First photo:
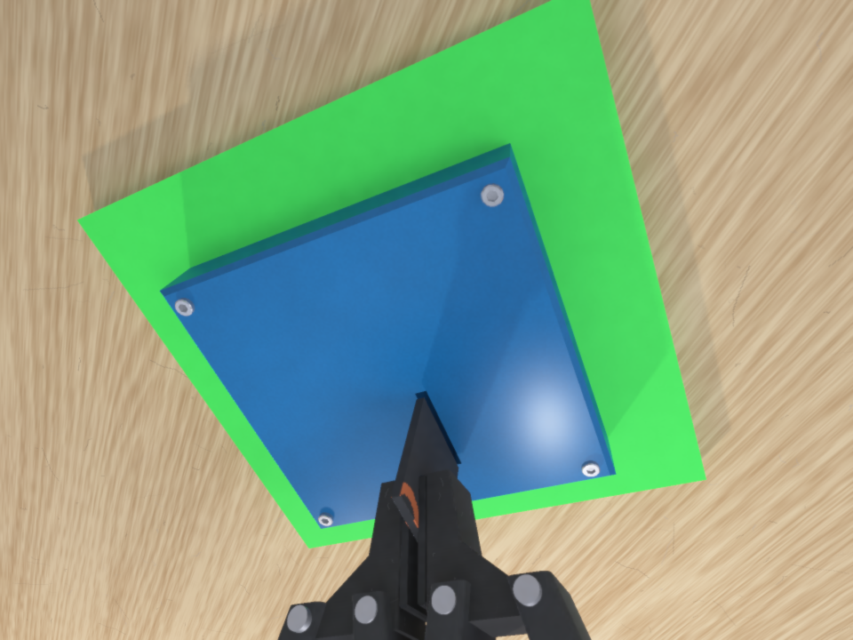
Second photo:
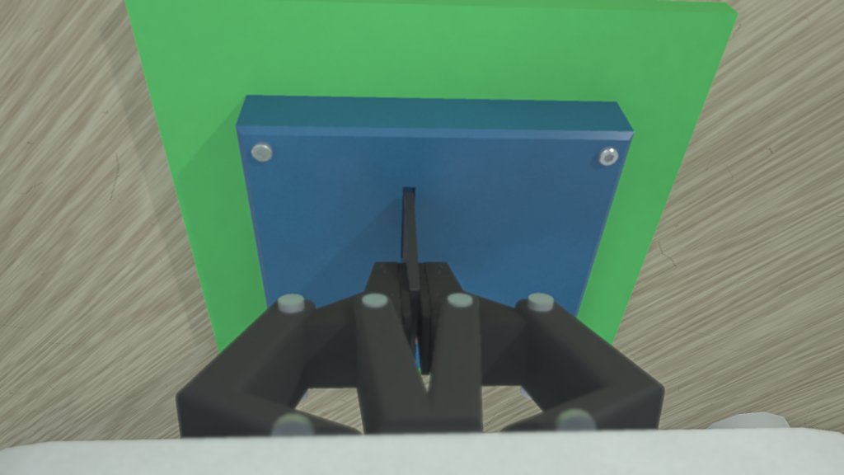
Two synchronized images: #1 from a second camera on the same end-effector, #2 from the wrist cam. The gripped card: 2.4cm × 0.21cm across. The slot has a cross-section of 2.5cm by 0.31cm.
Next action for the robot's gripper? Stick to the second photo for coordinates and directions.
It's lined up and straight, so push it straight in.
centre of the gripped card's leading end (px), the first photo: (438, 434)
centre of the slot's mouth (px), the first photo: (439, 429)
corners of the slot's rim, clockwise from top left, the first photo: (414, 393), (426, 390), (461, 463), (451, 465)
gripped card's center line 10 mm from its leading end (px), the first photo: (433, 461)
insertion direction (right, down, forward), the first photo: [0.14, -0.48, 0.87]
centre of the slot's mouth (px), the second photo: (407, 227)
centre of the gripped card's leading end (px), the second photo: (407, 231)
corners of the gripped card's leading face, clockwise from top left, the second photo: (404, 192), (413, 192), (410, 266), (402, 266)
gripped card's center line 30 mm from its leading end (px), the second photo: (412, 322)
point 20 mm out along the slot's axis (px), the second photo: (410, 283)
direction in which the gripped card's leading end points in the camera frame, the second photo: [-0.05, -0.65, 0.76]
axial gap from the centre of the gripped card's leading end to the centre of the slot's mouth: 2 mm
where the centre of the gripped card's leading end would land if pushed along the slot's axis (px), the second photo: (407, 227)
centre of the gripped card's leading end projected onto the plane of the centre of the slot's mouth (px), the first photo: (439, 429)
